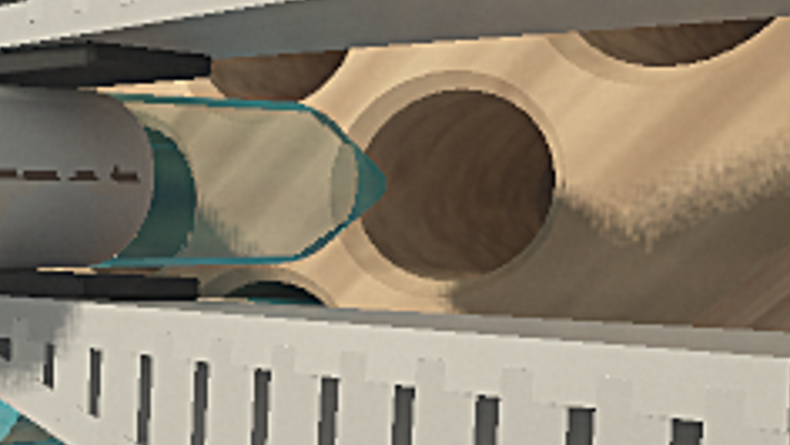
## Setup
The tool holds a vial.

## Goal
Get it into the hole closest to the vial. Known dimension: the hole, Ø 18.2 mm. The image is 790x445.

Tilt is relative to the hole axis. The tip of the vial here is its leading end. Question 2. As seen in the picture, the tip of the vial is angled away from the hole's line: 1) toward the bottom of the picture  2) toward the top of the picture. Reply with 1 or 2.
2
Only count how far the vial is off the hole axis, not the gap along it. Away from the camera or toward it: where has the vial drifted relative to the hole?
Away from it
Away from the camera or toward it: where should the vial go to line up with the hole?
Toward it
